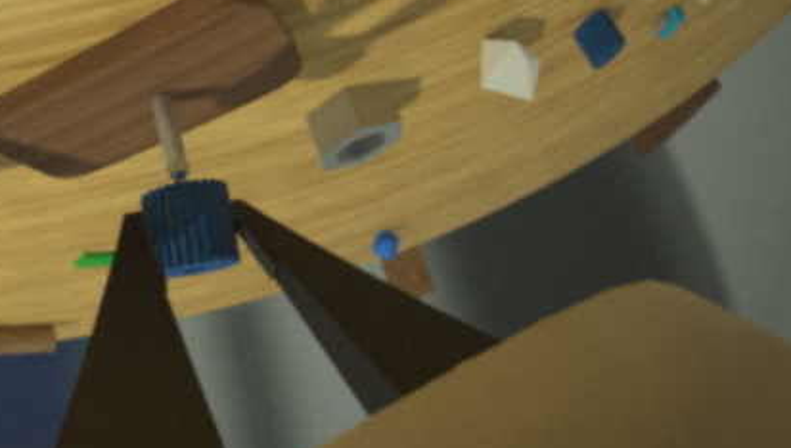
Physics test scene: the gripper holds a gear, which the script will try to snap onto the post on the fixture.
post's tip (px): (180, 178)
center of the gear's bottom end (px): (184, 192)
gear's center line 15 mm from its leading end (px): (192, 252)
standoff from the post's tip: 4 mm
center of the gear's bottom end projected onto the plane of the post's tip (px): (180, 178)
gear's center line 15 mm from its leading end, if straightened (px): (197, 250)

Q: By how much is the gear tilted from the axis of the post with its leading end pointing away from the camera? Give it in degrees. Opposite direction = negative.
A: -5

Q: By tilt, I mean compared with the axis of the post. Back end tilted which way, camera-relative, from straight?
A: Away from the camera.

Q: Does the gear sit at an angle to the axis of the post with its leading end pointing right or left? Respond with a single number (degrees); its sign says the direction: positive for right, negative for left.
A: 4

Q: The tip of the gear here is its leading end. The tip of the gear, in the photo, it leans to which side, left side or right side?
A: right
